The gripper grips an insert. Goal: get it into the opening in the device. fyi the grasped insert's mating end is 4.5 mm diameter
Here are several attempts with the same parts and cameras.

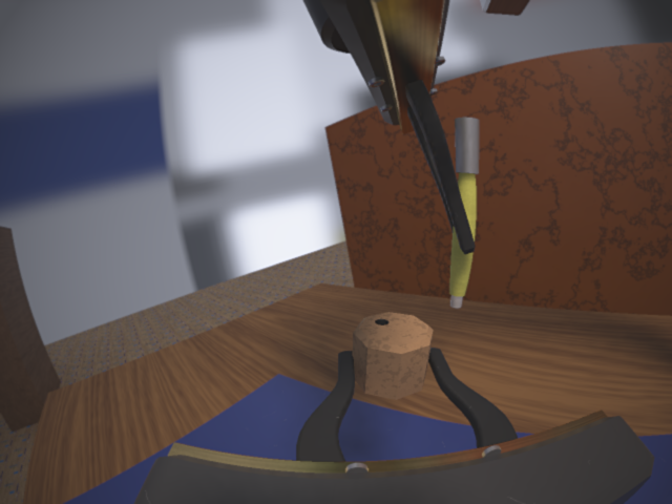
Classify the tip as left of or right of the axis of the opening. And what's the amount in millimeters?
28.3 mm right
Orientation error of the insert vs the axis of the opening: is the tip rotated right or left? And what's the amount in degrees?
0°
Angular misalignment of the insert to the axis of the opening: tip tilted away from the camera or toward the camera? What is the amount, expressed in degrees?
0°
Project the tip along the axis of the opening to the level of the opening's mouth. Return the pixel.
(452, 325)
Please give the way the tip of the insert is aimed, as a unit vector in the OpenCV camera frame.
[0.00, 0.97, 0.25]

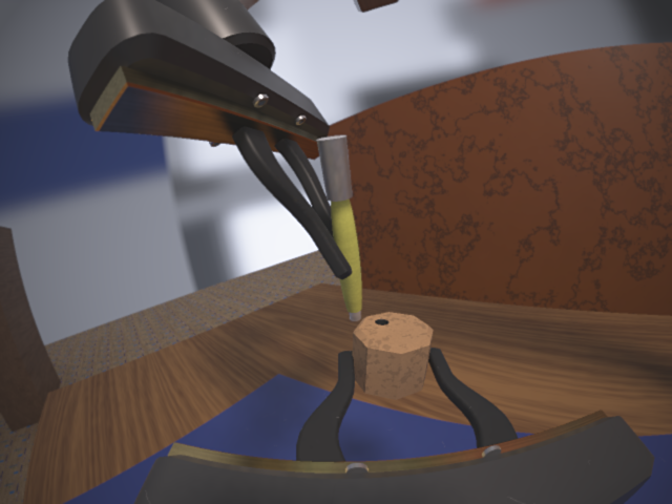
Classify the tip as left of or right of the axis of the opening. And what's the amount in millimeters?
10.6 mm left
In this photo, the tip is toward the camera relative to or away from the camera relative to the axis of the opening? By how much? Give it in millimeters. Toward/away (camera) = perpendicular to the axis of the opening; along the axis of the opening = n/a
1.4 mm away
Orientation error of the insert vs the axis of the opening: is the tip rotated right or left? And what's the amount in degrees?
6° right
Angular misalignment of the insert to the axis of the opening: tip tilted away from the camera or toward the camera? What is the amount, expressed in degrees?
14° away
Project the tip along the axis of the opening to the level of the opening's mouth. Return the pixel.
(355, 319)
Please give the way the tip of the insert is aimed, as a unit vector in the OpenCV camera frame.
[0.13, 0.88, 0.46]
